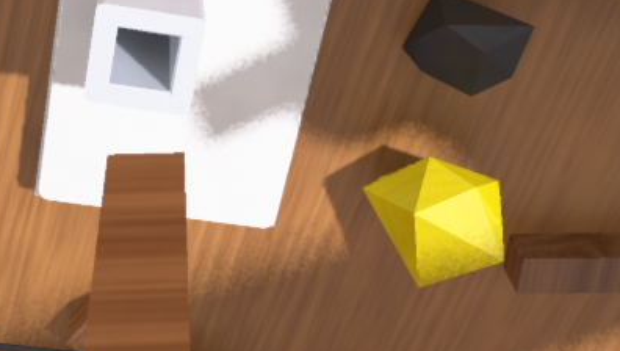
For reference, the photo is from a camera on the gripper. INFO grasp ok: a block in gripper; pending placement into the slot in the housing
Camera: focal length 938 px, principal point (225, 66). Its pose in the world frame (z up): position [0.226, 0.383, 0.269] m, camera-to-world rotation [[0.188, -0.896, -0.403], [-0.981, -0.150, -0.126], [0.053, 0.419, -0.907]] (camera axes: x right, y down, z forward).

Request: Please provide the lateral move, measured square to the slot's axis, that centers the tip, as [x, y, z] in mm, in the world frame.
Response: [-0.6, 2.1, 0.0]

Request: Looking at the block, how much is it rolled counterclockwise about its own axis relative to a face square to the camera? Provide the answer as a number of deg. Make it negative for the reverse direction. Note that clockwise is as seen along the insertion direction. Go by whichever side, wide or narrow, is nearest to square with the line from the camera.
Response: 4

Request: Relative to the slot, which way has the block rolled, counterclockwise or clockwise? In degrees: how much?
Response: Counterclockwise, 11°

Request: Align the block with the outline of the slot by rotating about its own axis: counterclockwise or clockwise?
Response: Clockwise

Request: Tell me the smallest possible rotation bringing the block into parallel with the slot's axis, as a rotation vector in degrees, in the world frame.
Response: [0, 0, 0]

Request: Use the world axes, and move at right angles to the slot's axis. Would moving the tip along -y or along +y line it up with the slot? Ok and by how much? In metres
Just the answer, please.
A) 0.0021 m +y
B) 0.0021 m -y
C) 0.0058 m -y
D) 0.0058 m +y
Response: A

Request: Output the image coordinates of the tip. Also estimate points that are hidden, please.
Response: (147, 184)

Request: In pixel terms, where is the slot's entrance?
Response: (144, 61)

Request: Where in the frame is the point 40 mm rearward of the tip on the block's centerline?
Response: (141, 321)

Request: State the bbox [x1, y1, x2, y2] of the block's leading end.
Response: [111, 153, 182, 214]

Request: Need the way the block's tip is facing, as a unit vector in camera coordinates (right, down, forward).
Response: [-0.05, -0.42, 0.91]

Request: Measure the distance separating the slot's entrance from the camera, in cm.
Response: 23.6 cm

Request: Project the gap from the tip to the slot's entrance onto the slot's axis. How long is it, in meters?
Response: 0.0583 m

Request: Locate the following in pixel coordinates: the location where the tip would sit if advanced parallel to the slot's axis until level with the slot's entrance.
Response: (152, 60)

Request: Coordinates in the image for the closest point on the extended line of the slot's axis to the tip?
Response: (136, 185)

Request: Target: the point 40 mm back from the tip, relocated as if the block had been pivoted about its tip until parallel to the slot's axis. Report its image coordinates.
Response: (141, 321)
